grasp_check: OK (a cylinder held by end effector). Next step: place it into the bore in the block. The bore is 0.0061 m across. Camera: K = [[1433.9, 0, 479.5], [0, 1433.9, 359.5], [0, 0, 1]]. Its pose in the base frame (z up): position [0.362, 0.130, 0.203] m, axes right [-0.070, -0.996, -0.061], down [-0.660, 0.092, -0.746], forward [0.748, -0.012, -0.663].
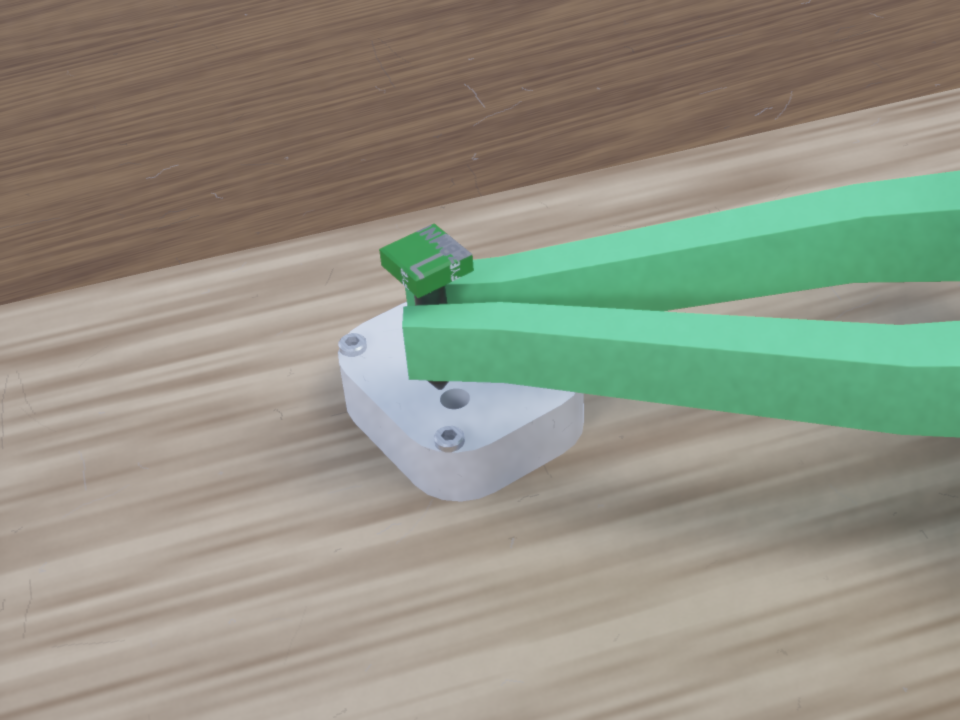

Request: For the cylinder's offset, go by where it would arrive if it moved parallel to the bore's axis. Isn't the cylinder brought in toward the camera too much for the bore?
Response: Yes
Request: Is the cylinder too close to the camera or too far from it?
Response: Too close
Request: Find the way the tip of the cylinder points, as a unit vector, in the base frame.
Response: [0.00, 0.00, -1.00]
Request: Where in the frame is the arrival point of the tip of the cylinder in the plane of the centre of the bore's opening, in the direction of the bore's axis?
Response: (445, 435)
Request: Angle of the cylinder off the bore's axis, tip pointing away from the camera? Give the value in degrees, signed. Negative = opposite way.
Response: 0
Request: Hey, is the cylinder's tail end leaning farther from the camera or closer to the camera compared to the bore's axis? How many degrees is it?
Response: 0°
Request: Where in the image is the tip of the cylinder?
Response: (440, 387)
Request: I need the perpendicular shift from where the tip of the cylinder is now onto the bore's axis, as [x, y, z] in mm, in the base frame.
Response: [10.2, -2.5, 0.0]
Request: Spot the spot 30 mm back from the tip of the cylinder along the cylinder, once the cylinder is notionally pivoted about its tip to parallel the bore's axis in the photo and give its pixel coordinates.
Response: (426, 262)
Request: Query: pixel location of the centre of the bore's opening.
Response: (455, 398)
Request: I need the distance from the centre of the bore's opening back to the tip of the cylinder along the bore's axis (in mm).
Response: 12.9 mm
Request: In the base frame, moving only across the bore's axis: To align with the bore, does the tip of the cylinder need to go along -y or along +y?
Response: -y
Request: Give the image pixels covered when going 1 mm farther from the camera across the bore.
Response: 3.4
